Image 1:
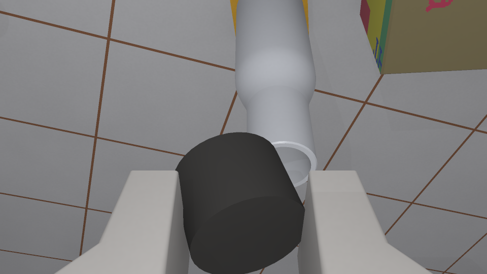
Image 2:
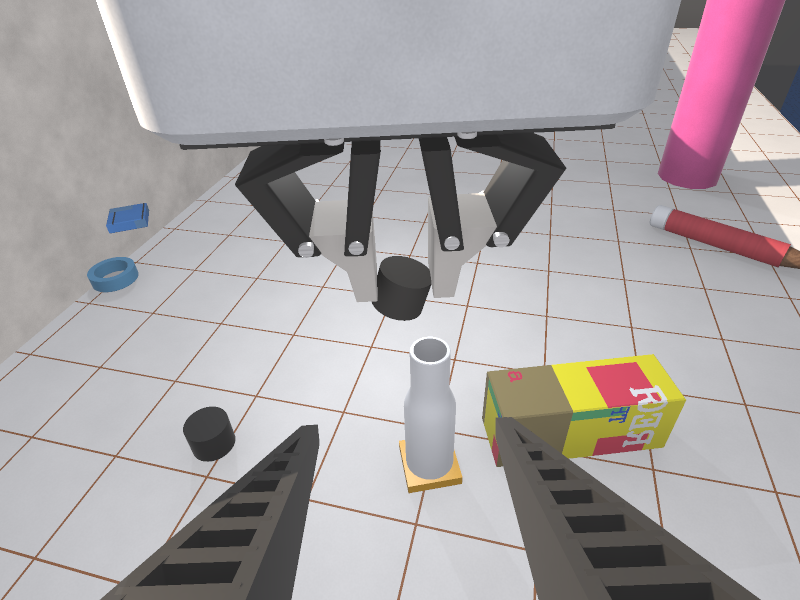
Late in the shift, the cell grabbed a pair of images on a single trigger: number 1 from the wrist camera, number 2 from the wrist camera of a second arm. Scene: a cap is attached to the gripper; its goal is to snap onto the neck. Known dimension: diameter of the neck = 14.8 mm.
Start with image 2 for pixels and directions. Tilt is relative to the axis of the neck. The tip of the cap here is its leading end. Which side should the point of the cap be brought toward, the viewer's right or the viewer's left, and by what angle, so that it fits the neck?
The viewer's right, 16°
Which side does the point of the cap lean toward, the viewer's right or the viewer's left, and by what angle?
The viewer's left, 16°
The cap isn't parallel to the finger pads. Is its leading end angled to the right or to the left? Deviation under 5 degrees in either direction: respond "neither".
left
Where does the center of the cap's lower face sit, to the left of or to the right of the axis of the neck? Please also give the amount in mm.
11.7 mm left
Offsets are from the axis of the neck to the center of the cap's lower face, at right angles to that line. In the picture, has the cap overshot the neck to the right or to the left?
It has overshot to the left.
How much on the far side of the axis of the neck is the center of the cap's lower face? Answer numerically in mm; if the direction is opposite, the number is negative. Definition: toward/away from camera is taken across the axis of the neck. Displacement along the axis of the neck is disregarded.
+11.3
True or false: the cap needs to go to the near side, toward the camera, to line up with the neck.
True
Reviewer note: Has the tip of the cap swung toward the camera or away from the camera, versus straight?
The tip has swung 2° toward the camera.
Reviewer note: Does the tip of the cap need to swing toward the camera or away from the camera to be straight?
The tip needs to swing 2° away from the camera.
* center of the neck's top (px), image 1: (282, 167)
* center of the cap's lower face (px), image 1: (226, 172)
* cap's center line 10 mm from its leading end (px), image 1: (242, 216)
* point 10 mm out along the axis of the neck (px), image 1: (285, 204)
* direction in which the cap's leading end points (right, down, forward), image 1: [-0.28, -0.65, 0.71]
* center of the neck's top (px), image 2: (430, 350)
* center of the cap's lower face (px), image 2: (396, 303)
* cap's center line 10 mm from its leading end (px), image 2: (403, 281)
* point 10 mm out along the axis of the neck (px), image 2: (430, 329)
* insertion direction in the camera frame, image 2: [0.03, 0.79, 0.62]
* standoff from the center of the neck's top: 12.4 mm
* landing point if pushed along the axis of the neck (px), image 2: (397, 329)
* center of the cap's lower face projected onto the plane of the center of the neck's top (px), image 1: (228, 125)
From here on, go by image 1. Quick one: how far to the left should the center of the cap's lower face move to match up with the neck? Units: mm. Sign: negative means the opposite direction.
-10.6
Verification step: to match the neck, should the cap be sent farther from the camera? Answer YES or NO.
YES
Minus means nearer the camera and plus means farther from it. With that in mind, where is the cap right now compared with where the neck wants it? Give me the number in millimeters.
-12.3 mm
